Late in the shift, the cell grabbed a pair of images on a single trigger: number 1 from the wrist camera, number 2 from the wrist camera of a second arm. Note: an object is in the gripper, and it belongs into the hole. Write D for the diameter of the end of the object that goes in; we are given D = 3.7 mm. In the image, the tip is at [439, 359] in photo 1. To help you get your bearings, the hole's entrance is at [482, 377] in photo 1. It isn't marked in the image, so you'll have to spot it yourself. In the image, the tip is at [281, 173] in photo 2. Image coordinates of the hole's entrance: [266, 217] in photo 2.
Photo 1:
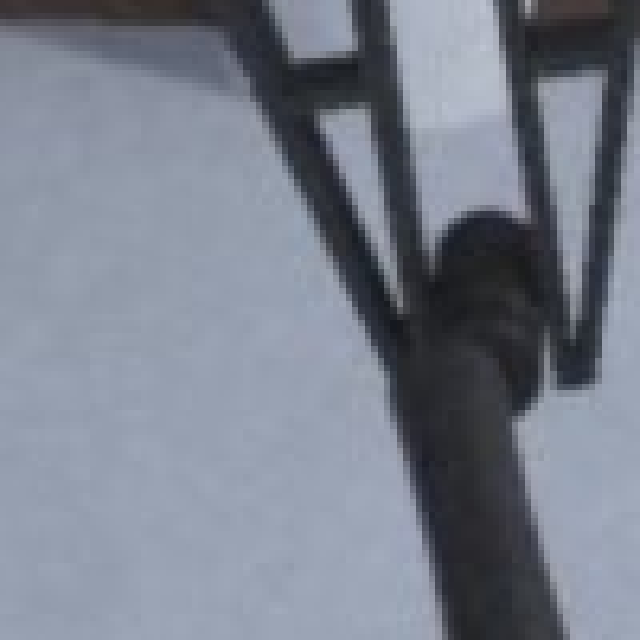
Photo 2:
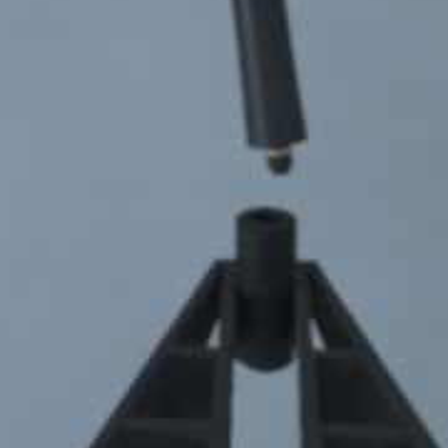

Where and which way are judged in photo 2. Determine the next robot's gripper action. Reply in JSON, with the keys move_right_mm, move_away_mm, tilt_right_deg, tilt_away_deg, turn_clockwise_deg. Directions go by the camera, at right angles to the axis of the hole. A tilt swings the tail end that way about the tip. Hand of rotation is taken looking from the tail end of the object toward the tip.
{"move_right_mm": -2.1, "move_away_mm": 6.3, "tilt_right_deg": 8, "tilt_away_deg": -7, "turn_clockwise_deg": 0}
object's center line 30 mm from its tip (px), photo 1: [496, 601]
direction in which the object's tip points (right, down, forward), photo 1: [-0.04, -0.49, 0.87]
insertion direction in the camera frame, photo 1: [0.12, -0.40, 0.91]
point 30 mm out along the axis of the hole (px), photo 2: [268, 21]
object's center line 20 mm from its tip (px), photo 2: [262, 33]
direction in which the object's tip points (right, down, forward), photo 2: [0.15, 0.98, 0.14]
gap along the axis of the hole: 9.5 mm
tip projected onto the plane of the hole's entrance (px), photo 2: [280, 235]
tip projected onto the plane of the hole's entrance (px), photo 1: [443, 306]
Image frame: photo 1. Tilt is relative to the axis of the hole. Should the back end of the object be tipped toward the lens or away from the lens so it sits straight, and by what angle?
Toward the lens, 6°
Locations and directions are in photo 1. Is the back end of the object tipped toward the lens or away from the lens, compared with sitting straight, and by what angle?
Away from the lens, 6°
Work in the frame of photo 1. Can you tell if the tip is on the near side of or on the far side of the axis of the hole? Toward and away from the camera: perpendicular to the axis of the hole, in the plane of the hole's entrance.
near side
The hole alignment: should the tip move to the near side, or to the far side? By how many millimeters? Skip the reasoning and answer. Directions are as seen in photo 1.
far side, 5.8 mm
